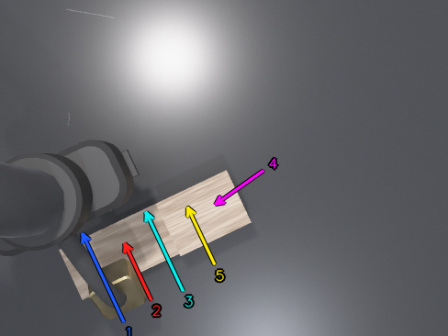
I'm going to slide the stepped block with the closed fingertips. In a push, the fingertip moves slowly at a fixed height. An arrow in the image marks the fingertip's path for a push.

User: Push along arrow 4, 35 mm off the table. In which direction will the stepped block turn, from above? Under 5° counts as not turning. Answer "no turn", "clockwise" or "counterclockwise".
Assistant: no turn
